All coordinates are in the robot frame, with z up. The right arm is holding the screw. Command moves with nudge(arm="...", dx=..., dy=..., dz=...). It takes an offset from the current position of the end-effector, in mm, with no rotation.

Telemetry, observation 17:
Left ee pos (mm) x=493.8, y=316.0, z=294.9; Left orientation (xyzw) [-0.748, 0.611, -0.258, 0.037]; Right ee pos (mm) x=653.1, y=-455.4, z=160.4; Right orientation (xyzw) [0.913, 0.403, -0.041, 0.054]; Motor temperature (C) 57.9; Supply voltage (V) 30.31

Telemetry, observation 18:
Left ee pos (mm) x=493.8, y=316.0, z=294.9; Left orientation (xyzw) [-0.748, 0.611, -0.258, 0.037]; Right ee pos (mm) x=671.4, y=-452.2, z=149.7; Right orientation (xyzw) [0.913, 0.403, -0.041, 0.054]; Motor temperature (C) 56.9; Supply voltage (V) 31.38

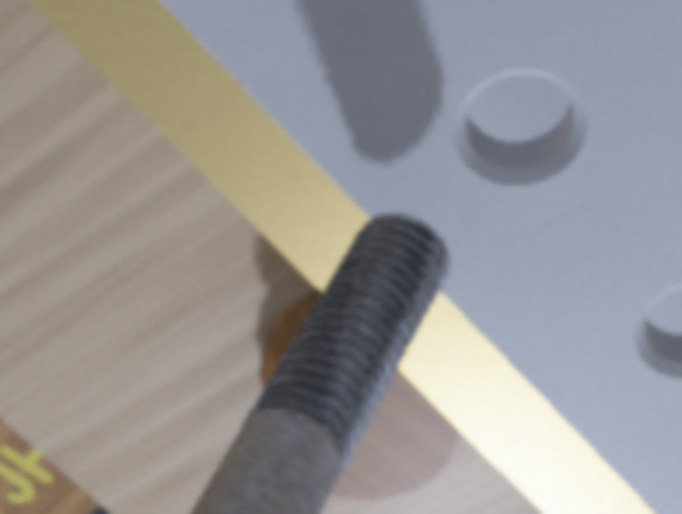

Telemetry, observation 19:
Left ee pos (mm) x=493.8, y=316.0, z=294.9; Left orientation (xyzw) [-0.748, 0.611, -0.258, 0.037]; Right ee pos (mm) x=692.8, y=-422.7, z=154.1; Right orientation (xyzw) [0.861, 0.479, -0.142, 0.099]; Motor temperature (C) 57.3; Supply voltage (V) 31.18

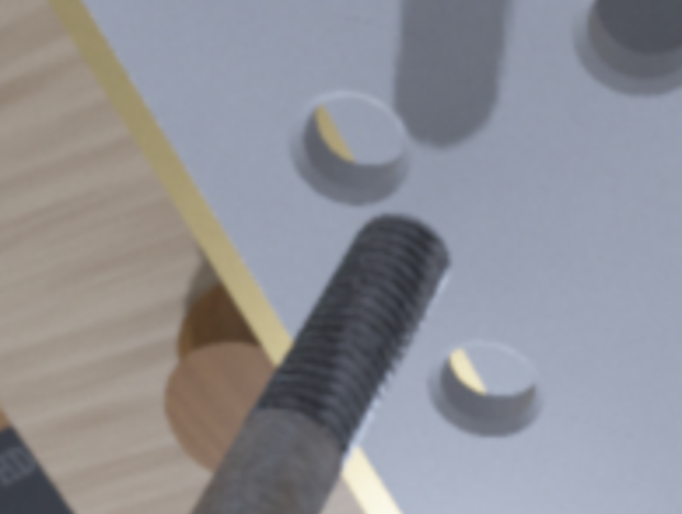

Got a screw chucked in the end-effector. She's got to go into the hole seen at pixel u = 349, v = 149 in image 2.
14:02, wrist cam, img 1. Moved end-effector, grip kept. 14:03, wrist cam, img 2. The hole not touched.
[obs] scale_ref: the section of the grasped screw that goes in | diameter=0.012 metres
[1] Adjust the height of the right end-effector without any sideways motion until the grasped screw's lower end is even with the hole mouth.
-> nudge(arm="right", dx=0.0, dy=0.0, dz=-9.8)

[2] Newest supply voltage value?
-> 31.18 V

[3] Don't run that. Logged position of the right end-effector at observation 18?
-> x=671.4, y=-452.2, z=149.7
